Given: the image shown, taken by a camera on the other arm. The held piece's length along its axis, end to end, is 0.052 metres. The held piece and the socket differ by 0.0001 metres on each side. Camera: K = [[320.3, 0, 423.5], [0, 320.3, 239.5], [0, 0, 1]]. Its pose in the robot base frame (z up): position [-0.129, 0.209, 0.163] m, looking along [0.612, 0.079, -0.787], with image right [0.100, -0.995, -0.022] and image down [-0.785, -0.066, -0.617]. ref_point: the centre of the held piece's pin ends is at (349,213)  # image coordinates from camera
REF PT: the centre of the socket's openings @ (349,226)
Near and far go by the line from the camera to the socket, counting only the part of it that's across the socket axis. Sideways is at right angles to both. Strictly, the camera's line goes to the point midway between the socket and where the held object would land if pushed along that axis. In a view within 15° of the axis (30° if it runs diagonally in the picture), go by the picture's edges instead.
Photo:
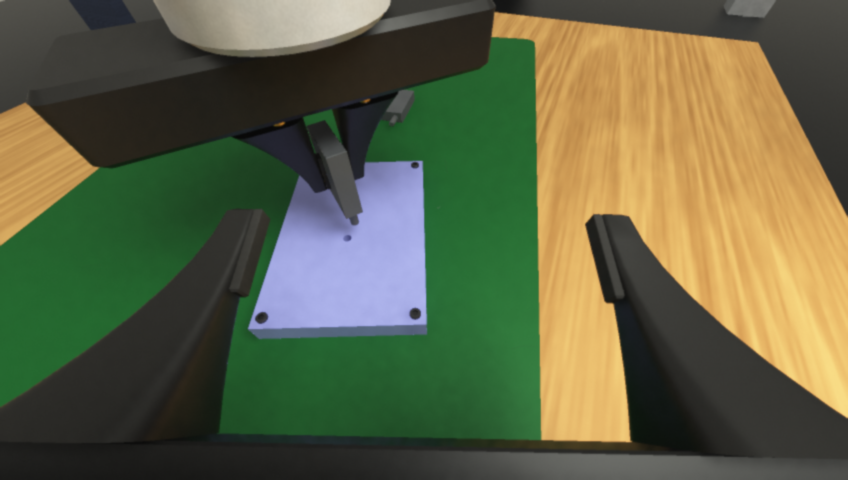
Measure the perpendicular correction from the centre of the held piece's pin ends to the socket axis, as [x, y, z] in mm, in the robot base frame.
[-2.3, 1.7, 0.0]
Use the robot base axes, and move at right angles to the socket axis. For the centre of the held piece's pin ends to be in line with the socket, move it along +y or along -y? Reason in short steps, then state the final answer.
Move right ≈ -2.5 mm, along [0.44, -0.90, 0.00]
Move to the far side ≈ -1.3 mm, along [0.90, 0.44, 0.00]
y: -2.5 × -0.9 + -1.3 × 0.44 = 1.7 mm
So: +y
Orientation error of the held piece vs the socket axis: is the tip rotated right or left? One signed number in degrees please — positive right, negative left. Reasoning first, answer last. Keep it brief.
Tip at (349,213)
50 mm back along its center line: (326,141)
If it were straight, that would be at (328,141)
The difference has a component of 1.5 px left
At about 2.15 px/mm, that's 1.5 / 2.15 = 0.7 mm
Its tail end leans asin(0.7 / 50) = 1° that way, so its tip points right
So: 1
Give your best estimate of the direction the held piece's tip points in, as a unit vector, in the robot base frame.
[0.00, -0.01, -1.00]
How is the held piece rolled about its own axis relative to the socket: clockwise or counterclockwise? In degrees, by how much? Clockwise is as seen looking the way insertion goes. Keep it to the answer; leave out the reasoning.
28 deg counterclockwise
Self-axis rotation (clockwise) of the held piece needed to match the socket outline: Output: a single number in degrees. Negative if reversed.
28
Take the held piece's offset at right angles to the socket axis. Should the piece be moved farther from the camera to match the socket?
No
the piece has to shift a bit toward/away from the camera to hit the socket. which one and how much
toward, 1.3 mm
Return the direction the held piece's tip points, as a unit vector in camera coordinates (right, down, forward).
[0.04, 0.62, 0.79]
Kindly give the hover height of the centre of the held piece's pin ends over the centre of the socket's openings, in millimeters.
9.8
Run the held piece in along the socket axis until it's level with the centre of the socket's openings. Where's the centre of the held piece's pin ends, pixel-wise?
(352,224)
